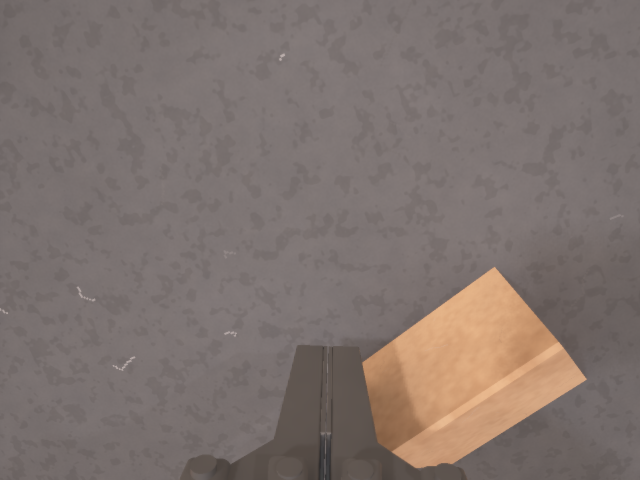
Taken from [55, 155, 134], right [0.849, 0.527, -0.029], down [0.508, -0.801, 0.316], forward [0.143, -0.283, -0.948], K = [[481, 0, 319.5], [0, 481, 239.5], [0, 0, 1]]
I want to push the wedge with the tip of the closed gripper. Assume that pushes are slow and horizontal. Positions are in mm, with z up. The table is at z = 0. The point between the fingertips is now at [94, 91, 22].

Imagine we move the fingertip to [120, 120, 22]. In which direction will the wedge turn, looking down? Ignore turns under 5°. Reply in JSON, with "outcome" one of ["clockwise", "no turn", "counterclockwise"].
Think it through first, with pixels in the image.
The push goes from [327, 371] to [475, 336].
In the image, it goes mostly right.
The center of mass is at [469, 383]. Projected to the push's height, it's at [476, 397].
The push's line passes above the center of mass.
Pushing right, above the center of mass, turns it clockwise.
Answer: {"outcome": "clockwise"}

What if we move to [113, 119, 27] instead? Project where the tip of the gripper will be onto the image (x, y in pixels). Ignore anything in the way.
[454, 338]

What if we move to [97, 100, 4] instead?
[356, 320]

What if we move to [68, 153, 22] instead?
[376, 120]
